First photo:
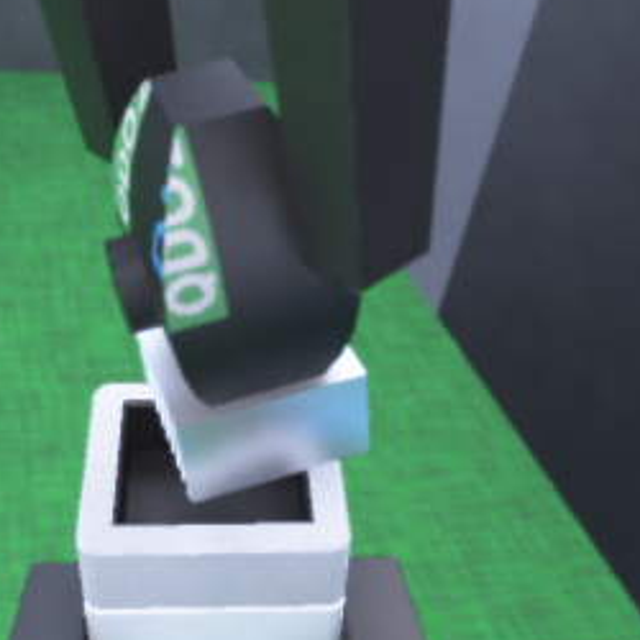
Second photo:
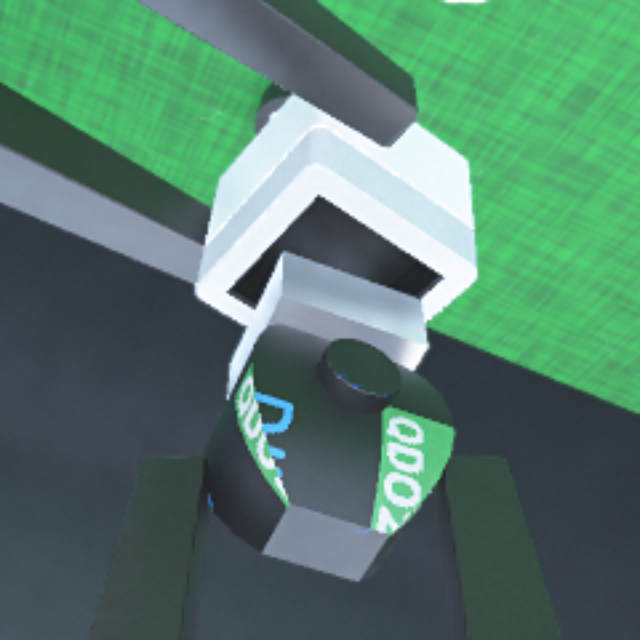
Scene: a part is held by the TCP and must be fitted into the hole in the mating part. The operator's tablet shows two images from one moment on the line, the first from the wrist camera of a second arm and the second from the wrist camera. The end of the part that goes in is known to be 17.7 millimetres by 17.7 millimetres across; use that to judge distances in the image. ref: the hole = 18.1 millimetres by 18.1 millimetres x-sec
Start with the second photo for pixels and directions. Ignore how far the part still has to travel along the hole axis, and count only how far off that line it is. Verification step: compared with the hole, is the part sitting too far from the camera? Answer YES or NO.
YES

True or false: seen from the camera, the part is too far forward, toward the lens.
False

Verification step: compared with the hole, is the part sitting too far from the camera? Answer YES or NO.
YES

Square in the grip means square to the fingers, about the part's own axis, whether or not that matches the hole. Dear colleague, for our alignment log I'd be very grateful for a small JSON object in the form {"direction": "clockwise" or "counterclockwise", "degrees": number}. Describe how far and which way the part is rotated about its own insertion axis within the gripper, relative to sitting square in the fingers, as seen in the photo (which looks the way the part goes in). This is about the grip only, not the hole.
{"direction": "clockwise", "degrees": 23}

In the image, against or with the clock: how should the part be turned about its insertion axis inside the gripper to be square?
against the clock

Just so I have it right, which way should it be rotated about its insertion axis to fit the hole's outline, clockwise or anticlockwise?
Clockwise

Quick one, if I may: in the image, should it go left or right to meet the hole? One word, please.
right

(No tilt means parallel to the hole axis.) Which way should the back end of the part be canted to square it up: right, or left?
It should be canted left.

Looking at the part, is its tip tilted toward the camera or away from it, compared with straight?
away

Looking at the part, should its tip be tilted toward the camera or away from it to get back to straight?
toward
